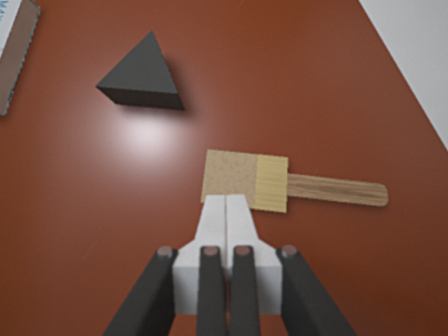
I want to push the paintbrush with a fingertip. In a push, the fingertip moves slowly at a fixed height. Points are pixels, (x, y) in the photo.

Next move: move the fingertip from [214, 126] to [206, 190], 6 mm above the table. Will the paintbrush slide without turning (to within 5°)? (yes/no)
no
